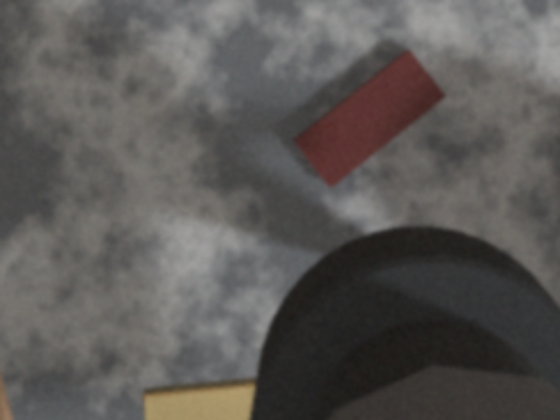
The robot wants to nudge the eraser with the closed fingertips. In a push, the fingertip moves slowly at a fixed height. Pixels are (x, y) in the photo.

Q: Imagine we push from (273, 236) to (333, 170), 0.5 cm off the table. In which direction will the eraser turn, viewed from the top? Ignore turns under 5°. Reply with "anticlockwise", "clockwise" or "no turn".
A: no turn
